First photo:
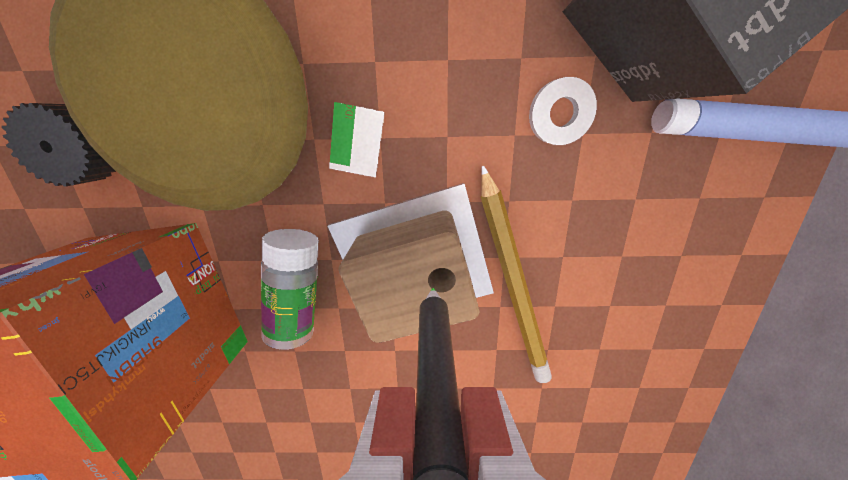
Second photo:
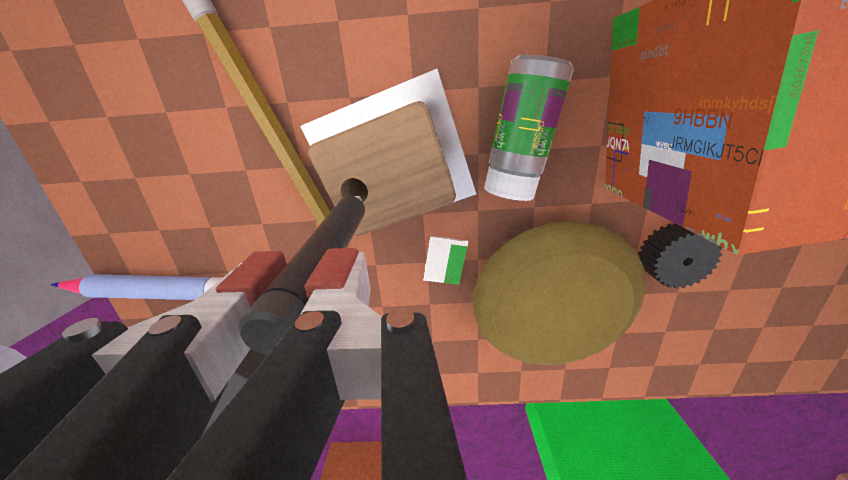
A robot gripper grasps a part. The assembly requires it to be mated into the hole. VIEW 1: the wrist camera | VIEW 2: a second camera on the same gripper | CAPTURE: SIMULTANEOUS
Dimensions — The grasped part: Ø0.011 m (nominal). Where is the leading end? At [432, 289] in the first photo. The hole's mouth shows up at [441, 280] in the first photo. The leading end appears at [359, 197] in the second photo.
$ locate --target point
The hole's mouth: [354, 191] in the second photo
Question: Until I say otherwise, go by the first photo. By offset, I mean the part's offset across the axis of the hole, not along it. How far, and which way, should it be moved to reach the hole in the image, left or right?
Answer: 4 mm right
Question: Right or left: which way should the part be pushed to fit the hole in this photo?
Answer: It should be pushed to the right.
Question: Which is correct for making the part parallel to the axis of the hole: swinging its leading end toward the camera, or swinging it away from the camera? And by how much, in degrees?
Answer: Toward, 1°
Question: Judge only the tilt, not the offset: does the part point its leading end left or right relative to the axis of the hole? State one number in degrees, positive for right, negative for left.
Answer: -1
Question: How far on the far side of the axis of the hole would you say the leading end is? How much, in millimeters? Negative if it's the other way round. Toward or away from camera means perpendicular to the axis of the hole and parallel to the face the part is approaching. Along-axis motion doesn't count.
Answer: -1
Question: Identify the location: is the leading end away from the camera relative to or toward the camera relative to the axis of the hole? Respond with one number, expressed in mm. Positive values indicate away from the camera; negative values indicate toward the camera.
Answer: -1
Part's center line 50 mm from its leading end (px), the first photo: [436, 377]
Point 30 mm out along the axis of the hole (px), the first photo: [444, 320]
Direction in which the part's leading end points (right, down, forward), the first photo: [0.01, -0.35, 0.94]
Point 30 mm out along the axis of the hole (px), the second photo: [336, 213]
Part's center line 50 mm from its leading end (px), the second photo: [323, 249]
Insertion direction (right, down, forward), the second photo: [0.02, -0.41, 0.91]
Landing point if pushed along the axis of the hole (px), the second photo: [363, 191]
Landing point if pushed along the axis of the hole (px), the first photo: [432, 279]
